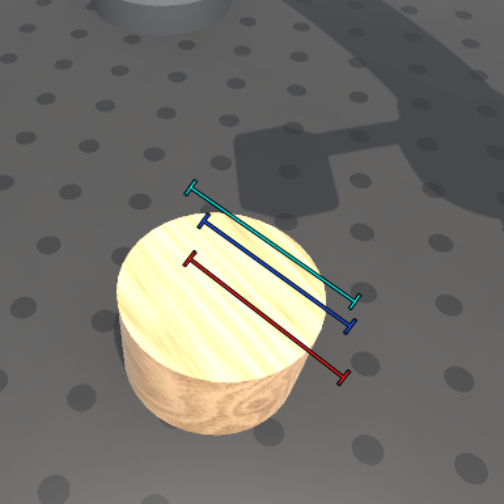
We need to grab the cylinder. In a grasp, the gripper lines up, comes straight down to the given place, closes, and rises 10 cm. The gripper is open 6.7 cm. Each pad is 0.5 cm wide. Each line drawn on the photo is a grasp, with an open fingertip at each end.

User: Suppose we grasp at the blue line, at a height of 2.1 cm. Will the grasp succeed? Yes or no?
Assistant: No
